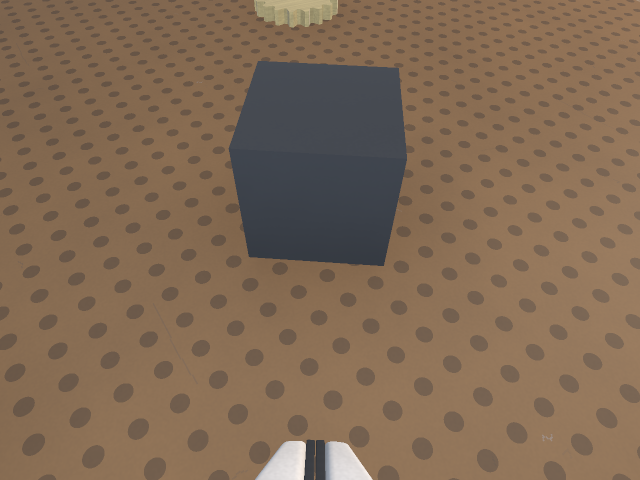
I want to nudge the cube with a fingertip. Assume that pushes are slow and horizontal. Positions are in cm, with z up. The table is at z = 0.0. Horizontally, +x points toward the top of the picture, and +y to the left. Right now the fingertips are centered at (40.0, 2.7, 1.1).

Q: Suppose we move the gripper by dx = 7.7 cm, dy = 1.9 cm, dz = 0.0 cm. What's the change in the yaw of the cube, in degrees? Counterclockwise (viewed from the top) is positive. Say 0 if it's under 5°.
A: -35

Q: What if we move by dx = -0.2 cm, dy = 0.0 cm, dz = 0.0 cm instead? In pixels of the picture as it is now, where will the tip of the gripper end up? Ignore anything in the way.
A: (315, 460)

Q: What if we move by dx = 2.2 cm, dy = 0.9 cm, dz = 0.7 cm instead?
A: (276, 332)

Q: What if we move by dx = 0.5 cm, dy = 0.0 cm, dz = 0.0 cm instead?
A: (315, 421)

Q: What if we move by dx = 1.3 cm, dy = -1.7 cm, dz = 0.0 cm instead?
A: (392, 386)
